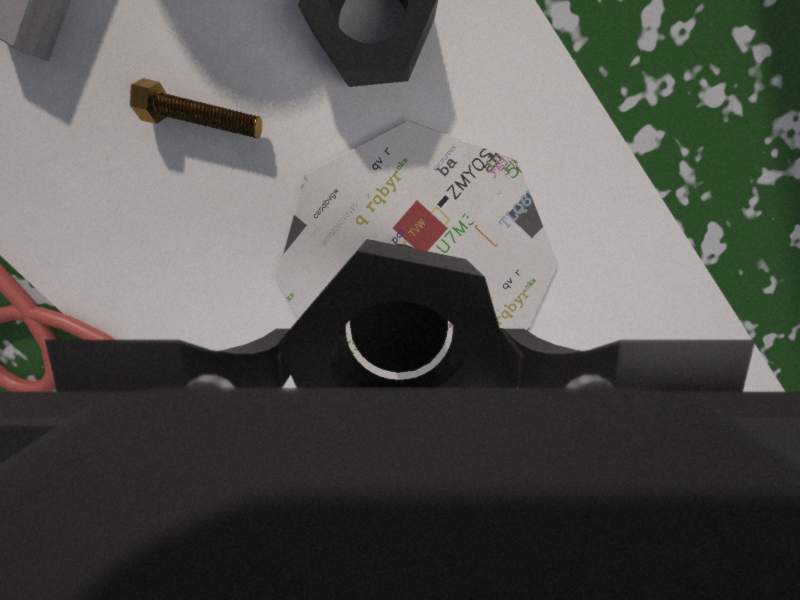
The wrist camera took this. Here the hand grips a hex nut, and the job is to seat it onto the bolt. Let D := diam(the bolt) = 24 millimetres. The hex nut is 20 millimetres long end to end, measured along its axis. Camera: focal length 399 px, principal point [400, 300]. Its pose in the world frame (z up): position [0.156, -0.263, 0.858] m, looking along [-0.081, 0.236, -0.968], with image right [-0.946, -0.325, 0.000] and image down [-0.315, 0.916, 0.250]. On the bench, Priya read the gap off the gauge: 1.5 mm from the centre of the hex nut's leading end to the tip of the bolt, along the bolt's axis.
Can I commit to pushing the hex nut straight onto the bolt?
Yes. It's lined up and straight, so push it straight on.
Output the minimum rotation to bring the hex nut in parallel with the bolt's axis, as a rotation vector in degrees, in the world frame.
[0, 0, 0]
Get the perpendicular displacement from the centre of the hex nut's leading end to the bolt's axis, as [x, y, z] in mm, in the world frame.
[0.0, 0.0, 0.0]
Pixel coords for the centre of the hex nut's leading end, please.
[399, 330]
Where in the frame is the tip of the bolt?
[399, 328]
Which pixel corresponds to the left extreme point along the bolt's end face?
[352, 328]
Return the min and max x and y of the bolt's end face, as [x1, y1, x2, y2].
[353, 283, 445, 371]
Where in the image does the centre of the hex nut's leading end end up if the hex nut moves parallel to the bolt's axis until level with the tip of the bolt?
[399, 328]
